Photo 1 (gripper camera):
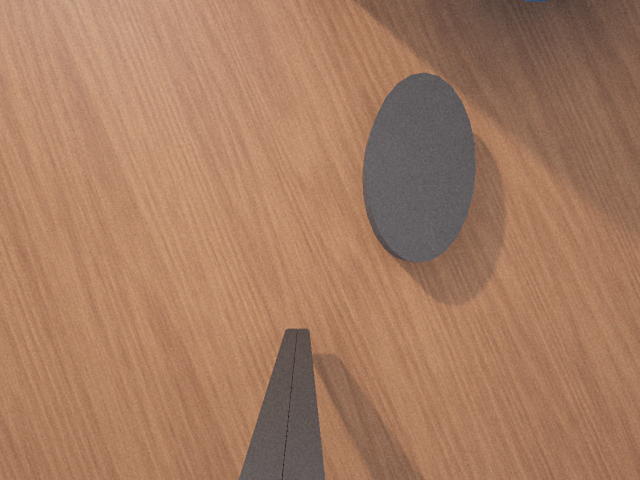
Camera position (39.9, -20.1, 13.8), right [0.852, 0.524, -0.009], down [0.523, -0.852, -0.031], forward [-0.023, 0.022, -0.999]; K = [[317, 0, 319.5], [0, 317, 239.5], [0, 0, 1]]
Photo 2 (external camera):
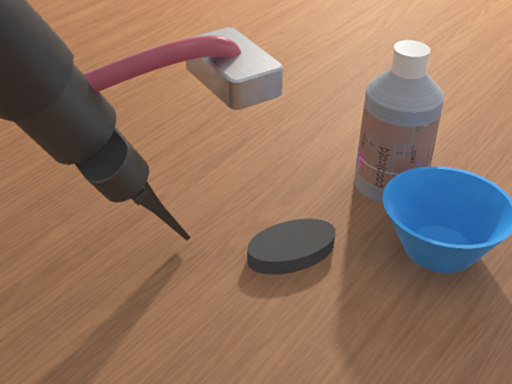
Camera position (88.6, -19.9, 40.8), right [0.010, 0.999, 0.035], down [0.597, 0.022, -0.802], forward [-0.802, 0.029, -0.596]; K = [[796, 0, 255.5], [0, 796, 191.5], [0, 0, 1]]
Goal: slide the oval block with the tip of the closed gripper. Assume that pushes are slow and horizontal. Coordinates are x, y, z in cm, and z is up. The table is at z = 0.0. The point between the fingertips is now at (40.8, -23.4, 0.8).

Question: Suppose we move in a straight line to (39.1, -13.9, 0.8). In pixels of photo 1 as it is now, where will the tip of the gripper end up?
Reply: (384, 111)

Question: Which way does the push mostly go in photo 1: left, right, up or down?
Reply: up

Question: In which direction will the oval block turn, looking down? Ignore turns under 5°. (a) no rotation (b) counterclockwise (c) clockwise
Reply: c

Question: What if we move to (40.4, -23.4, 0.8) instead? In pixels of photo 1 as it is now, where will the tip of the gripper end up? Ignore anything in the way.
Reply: (288, 325)

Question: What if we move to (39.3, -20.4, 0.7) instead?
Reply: (306, 248)
